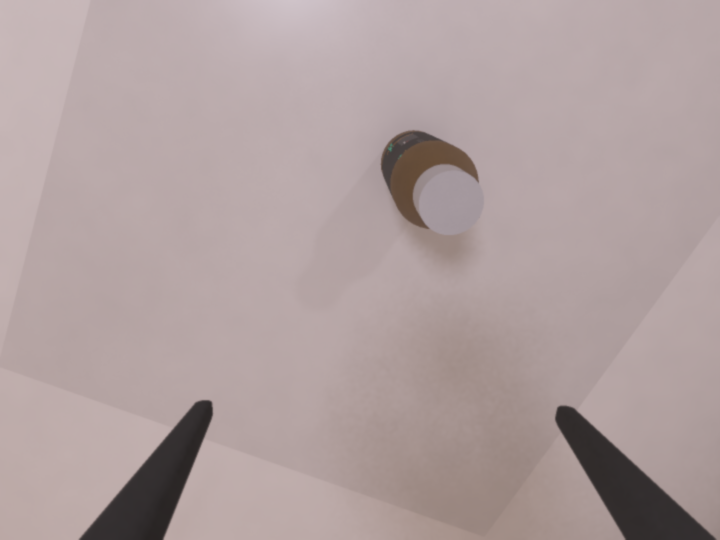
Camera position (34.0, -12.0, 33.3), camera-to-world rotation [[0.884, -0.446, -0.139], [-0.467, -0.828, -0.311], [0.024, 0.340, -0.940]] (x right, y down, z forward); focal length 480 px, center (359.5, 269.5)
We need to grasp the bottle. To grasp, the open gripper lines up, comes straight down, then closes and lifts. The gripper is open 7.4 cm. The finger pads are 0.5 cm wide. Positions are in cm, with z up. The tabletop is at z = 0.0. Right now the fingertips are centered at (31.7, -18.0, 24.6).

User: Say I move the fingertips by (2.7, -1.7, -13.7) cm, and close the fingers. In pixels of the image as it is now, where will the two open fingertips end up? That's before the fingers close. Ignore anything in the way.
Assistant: (354, 239) and (506, 243)

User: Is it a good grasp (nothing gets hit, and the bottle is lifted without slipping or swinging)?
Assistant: No.
